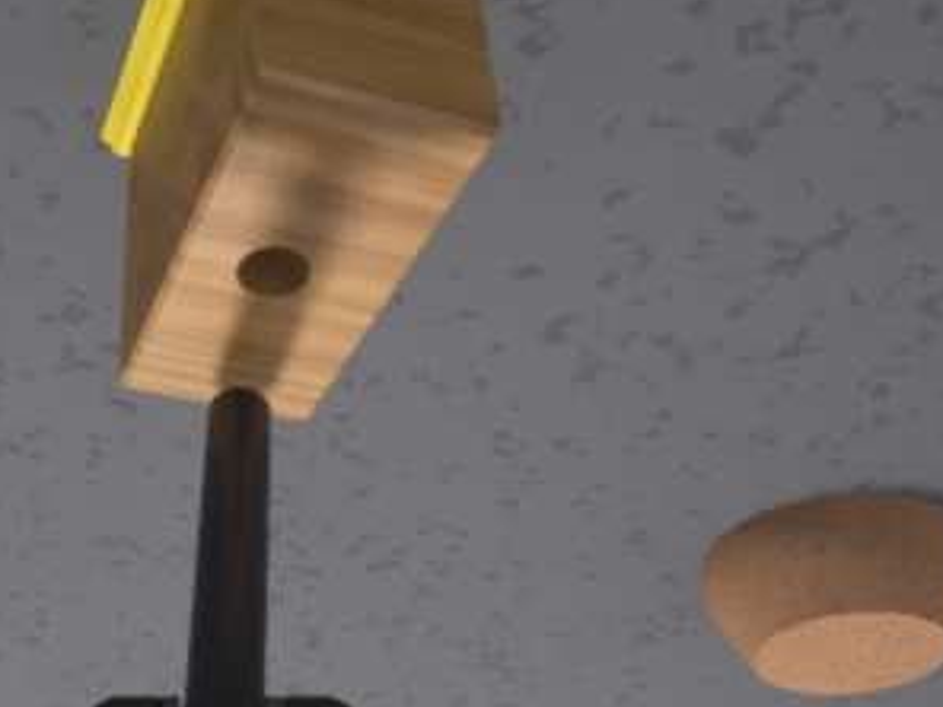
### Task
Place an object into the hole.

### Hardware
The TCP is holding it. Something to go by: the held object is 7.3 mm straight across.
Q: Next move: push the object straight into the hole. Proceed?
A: No. Tilt the object's back end 17° away from the camera, pivoting on its tip. Shift the object 3.9 mm right and 19.6 mm toward the camera. Then push it straight in.

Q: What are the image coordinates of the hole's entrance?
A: (273, 272)

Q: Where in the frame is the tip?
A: (239, 413)

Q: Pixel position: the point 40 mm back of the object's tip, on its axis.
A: (225, 682)

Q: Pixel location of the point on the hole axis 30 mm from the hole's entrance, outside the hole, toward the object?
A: (280, 528)

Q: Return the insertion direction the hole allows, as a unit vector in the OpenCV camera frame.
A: [0.01, -0.86, 0.51]

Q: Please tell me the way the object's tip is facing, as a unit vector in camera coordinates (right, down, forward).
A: [0.05, -0.66, 0.75]

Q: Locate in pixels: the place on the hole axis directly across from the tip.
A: (274, 298)

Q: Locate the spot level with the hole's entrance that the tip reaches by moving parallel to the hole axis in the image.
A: (239, 388)
